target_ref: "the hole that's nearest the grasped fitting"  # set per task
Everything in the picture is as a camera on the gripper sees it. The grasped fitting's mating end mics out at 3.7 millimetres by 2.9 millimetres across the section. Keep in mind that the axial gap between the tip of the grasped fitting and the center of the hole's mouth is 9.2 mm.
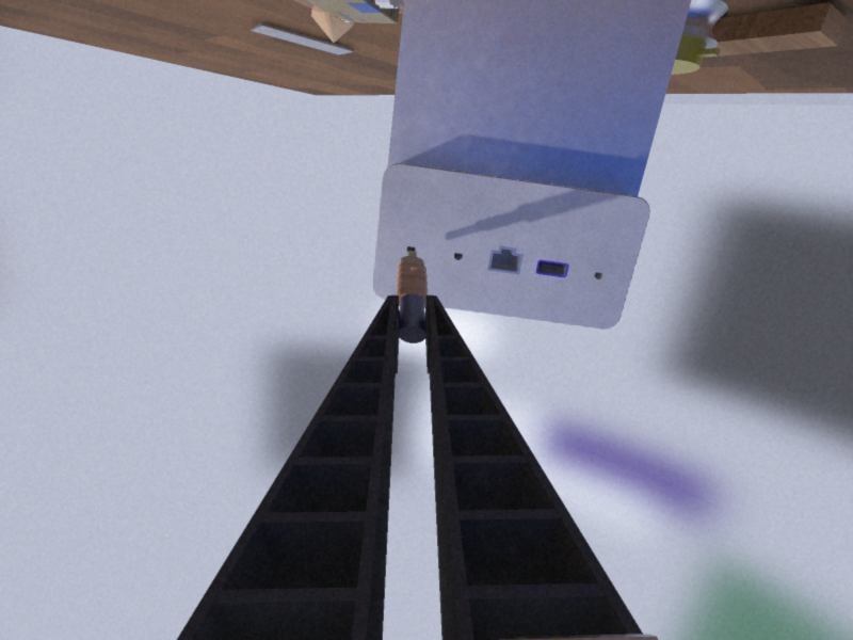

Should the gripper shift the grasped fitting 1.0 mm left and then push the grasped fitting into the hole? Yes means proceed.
No. Swing the grasped fitting's rear end 3° left and 9° toward the top of the picture, pivoting on its leading end. Then make that move, and guide it straight in.
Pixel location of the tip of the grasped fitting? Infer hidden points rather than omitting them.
(412, 253)
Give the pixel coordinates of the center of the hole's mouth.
(411, 249)
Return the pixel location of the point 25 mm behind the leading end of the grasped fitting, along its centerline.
(412, 276)
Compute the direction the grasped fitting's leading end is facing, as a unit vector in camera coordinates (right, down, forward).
[-0.03, -0.47, 0.88]
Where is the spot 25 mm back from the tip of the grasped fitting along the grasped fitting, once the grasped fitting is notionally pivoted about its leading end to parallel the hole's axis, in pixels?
(408, 265)
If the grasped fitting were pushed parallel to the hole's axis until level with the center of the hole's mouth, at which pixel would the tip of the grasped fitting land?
(413, 249)
